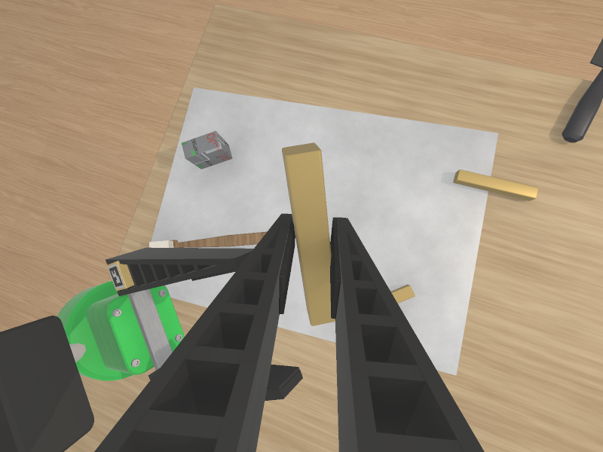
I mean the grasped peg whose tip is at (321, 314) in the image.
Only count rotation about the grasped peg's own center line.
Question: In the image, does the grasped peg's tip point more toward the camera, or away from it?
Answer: Away
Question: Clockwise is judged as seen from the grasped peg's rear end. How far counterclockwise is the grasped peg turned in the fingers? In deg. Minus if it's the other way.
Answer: 13
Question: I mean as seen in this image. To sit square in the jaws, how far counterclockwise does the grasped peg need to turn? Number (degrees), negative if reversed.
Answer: -13
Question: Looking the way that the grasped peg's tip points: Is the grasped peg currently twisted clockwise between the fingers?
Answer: No
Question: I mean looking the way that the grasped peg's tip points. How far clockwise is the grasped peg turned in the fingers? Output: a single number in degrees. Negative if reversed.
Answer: -13
